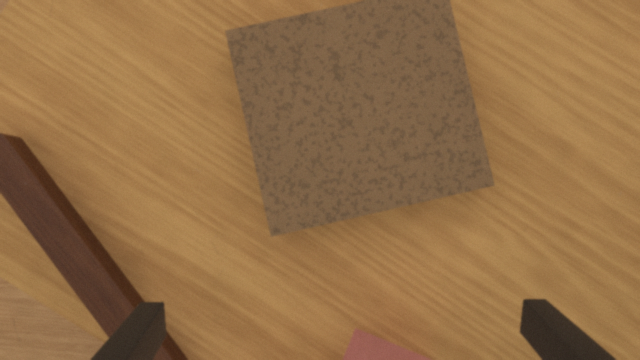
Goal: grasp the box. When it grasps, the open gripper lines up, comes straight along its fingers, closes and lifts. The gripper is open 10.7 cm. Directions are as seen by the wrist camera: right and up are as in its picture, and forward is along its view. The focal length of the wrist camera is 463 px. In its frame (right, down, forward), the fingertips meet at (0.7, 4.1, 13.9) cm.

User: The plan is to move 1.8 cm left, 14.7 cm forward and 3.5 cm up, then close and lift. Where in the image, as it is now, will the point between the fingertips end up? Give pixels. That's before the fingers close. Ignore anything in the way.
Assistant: (303, 190)

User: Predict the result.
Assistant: A finger hits the box on the way in.
